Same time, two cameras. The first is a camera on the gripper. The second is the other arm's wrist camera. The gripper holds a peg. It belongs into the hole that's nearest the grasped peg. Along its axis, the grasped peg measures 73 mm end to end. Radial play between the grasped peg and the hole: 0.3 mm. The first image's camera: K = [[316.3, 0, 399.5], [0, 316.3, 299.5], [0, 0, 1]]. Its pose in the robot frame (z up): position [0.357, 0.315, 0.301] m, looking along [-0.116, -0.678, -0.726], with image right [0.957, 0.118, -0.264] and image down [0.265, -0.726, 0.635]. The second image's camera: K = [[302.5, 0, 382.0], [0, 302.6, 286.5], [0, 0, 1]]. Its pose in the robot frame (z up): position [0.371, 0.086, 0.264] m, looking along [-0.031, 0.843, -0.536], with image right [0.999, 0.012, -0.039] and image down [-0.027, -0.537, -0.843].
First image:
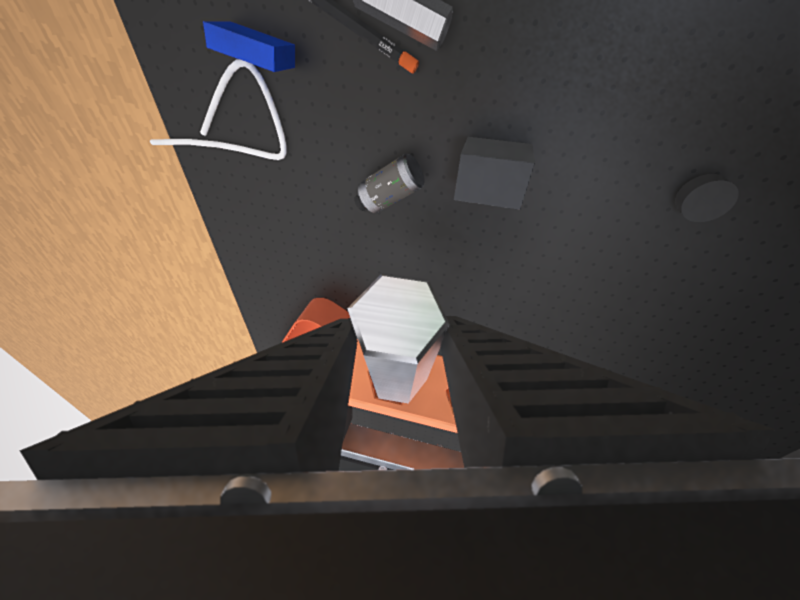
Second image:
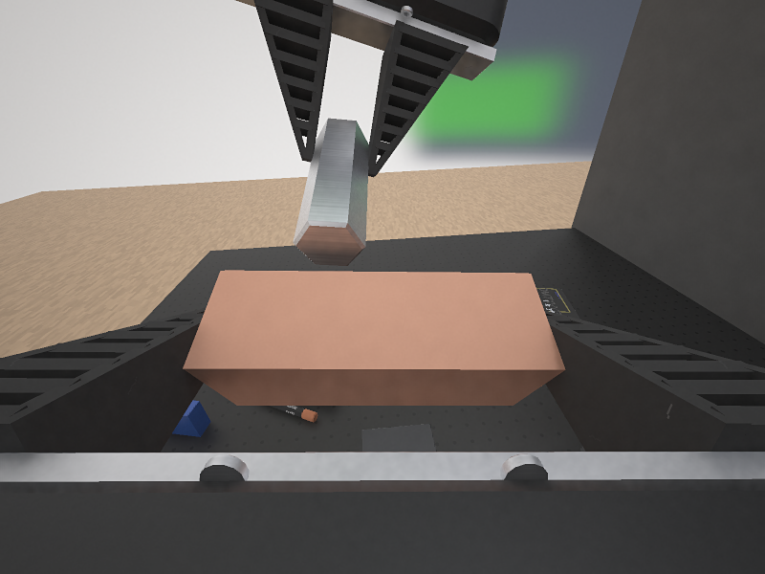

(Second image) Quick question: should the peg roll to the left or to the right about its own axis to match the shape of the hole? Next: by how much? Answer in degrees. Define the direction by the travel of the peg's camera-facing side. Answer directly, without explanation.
Left, 4 degrees

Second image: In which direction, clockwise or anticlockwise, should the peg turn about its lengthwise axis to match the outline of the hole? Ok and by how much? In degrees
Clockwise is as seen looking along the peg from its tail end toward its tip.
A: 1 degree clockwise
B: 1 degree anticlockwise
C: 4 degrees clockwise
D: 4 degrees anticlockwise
C

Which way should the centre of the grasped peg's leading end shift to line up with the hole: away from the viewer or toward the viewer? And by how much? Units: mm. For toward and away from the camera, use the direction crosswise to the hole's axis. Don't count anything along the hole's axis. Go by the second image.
Away, 3.4 mm

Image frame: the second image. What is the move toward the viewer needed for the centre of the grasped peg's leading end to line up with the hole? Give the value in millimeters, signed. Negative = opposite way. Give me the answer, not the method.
-3.4

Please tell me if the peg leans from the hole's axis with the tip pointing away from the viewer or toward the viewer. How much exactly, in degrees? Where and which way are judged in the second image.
0 degrees

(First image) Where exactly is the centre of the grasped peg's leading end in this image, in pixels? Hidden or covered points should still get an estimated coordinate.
[397, 375]

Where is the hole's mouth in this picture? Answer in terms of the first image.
[394, 377]

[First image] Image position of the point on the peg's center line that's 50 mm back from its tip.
[398, 342]

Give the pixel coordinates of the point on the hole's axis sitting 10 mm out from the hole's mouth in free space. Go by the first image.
[393, 373]

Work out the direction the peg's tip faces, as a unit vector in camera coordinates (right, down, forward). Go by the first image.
[-0.01, 0.43, 0.90]

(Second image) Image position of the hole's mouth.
[316, 299]

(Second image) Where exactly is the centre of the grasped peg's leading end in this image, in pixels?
[329, 247]

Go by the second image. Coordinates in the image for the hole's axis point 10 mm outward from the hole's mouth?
[319, 275]

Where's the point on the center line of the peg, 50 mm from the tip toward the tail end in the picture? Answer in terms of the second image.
[339, 168]

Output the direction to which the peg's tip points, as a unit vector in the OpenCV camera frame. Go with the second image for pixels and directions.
[0.01, 0.82, -0.58]

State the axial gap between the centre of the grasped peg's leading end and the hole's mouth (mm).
21.2 mm

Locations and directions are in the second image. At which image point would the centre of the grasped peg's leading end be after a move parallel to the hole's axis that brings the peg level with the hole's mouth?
[323, 294]

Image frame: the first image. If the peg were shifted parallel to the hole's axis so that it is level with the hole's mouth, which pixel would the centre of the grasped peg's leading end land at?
[397, 383]
